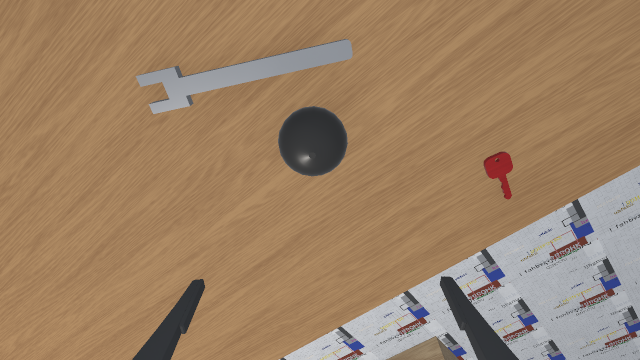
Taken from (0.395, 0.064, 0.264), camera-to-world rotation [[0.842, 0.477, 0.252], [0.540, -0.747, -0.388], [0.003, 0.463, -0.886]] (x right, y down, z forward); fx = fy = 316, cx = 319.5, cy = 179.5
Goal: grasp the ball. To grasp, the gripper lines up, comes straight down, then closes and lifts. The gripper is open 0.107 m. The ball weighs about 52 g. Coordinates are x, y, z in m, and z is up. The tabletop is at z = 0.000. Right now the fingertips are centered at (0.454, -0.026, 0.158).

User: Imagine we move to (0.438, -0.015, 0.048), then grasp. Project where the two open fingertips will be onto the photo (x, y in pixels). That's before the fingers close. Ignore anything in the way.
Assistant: (238, 152) and (383, 150)

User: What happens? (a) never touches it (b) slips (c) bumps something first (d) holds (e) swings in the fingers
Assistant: b

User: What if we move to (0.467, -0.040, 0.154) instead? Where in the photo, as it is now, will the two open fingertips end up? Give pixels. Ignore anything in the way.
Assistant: (220, 303) and (437, 301)

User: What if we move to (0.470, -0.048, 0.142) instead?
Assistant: (225, 297) and (422, 295)

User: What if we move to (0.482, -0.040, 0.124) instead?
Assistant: (257, 272) and (439, 269)

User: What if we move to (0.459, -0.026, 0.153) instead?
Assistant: (217, 278) and (443, 276)

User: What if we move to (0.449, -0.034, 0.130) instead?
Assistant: (206, 249) and (405, 246)

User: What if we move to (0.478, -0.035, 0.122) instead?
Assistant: (255, 263) and (438, 261)

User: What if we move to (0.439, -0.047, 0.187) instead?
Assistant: (121, 356) and (397, 353)
